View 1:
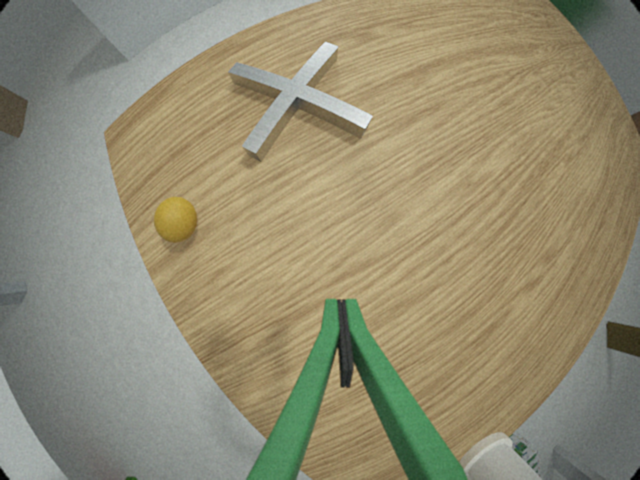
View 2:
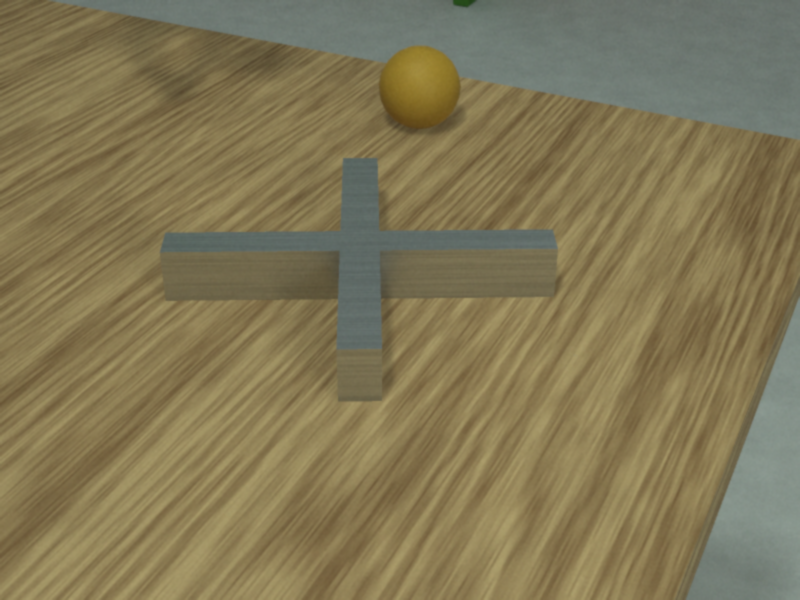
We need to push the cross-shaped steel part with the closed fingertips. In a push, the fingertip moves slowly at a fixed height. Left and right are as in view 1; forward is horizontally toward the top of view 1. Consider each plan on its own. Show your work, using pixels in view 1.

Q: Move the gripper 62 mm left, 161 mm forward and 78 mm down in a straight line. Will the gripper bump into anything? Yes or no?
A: Path of the gripper's tip: (340, 309) to (260, 100)
Height above the table: 109 mm to 31 mm
Nothing is in the way.
Answer: No

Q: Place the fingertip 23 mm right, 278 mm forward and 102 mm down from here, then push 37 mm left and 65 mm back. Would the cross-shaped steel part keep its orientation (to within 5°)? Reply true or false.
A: Center of mass: (295, 94)
Path: (346, 38) to (315, 74)
Looking along the push, its line passes 1 mm left of the center of mass.
That leaves almost no lever to turn it.
Answer: true

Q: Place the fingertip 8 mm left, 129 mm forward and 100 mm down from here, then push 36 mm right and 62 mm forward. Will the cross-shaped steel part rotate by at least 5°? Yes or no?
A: Center of mass: (295, 94)
Path: (320, 138) to (355, 88)
Looking along the push, its line passes 48 mm right of the center of mass.
Pushing on the right turns it counterclockwise.
Answer: Yes

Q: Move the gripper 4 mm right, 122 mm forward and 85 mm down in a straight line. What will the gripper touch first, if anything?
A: Path of the gripper's tip: (340, 309) to (334, 139)
Height above the table: 109 mm to 23 mm
Nothing is in the way.
Answer: Nothing

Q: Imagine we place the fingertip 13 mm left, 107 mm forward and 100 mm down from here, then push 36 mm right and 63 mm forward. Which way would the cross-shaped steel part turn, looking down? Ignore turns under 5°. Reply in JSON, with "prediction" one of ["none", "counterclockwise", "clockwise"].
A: Center of mass: (295, 94)
Path: (314, 160) to (351, 103)
Looking along the push, its line passes 54 mm right of the center of mass.
Pushing on the right turns it counterclockwise.
Answer: {"prediction": "counterclockwise"}

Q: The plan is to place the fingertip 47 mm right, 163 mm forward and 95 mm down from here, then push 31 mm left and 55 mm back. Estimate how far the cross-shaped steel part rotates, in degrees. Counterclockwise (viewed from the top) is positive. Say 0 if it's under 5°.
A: Center of mass: (295, 94)
Path: (376, 108) to (347, 157)
Looking along the push, its line passes 78 mm left of the center of mass.
Pushing on the left turns it clockwise.
Answer: -30
